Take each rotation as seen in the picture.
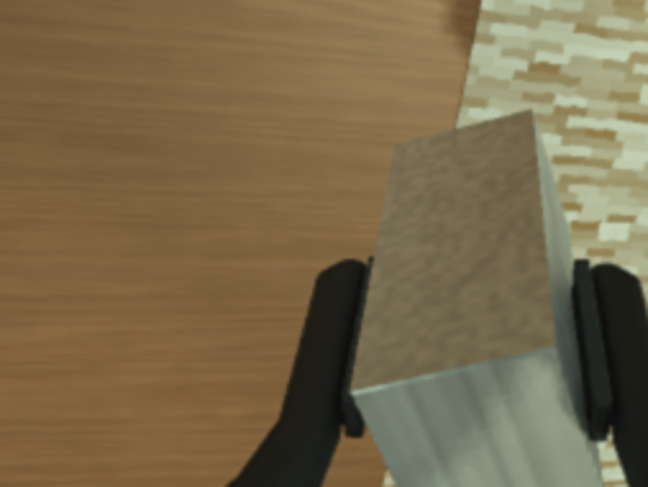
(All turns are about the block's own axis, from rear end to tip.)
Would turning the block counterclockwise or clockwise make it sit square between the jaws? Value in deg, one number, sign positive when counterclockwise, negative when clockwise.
-17.3
